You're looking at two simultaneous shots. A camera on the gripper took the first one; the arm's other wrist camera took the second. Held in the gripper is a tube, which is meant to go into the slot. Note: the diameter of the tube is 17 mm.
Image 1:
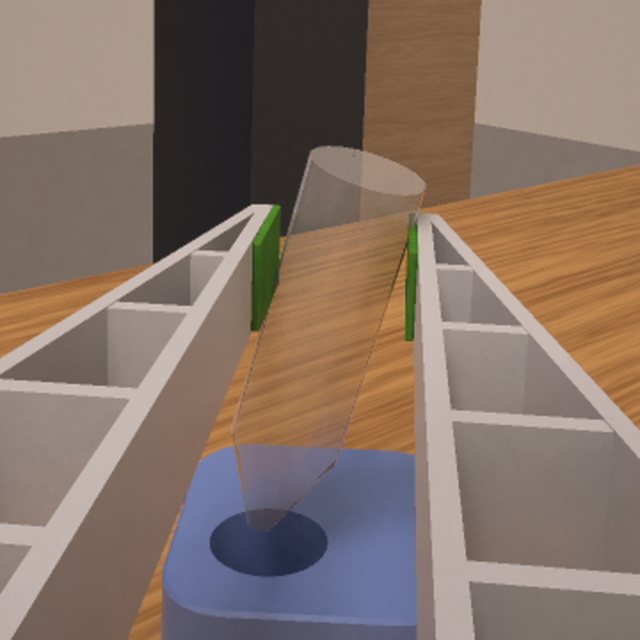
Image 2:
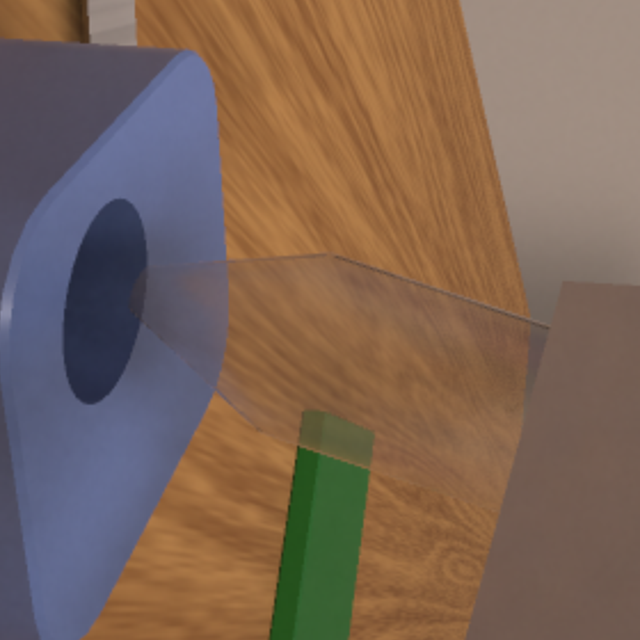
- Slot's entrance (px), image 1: [268, 540]
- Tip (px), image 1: [260, 522]
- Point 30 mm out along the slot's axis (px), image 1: [273, 359]
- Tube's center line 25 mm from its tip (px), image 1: [301, 385]
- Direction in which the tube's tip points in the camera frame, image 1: [-0.27, 0.93, 0.27]
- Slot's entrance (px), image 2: [108, 299]
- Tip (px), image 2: [140, 288]
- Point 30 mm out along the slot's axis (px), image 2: [433, 317]
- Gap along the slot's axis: 3.1 mm
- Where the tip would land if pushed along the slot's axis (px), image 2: [106, 286]
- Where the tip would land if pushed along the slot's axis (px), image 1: [259, 540]

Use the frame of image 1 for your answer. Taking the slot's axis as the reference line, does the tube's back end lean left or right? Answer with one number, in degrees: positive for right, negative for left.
13

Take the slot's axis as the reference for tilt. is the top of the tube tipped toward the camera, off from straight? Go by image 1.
yes

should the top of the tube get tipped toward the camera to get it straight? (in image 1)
no
